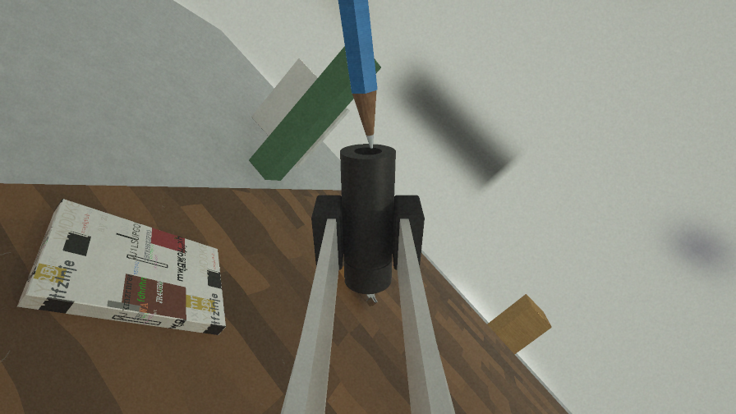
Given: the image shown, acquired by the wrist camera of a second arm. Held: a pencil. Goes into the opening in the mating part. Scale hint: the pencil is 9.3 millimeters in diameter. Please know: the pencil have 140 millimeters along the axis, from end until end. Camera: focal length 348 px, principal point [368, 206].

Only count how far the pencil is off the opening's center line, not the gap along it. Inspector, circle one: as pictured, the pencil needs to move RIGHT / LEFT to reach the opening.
Left
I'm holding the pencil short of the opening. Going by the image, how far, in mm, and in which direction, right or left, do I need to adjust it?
1.2 mm, left
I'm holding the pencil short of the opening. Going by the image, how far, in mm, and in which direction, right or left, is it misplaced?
1.2 mm, right
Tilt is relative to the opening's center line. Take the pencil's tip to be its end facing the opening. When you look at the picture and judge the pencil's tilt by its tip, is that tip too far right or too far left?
The tip is too far right.
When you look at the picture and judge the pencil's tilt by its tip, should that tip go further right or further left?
The tip should go further left.
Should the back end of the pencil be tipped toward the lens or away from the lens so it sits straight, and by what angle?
Away from the lens, 7°
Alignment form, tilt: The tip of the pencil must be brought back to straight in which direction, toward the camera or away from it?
The tip must be brought back 7° toward the camera.
